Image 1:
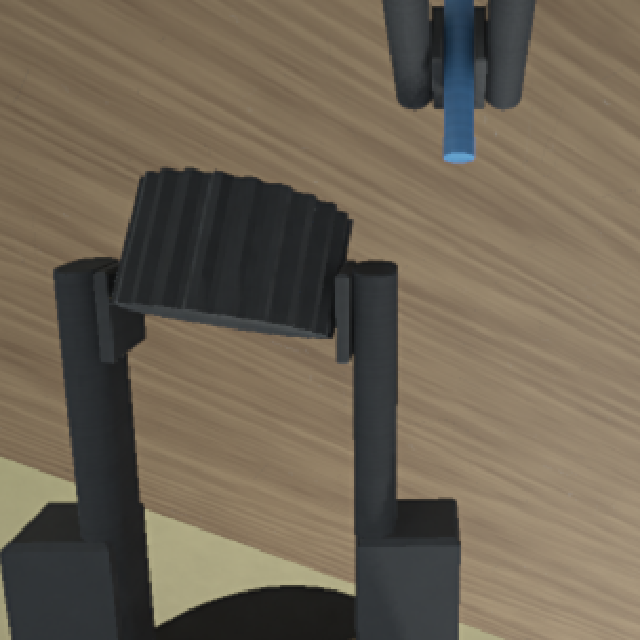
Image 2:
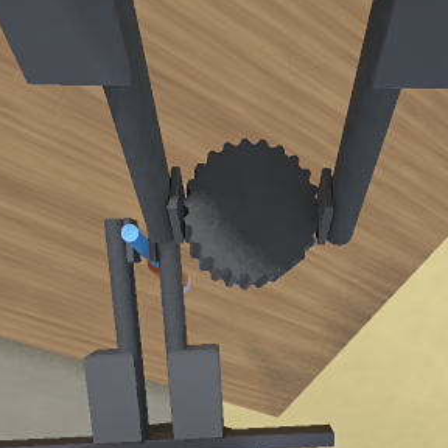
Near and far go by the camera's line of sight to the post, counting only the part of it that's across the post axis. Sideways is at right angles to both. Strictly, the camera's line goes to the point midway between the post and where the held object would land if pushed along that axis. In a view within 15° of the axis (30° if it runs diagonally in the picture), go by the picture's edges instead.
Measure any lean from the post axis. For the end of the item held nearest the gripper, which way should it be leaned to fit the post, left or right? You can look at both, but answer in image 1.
right
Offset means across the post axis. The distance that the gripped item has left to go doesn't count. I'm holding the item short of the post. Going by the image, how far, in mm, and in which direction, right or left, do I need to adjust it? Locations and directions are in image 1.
34.3 mm, right
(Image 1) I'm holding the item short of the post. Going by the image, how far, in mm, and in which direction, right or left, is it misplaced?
34.3 mm, left
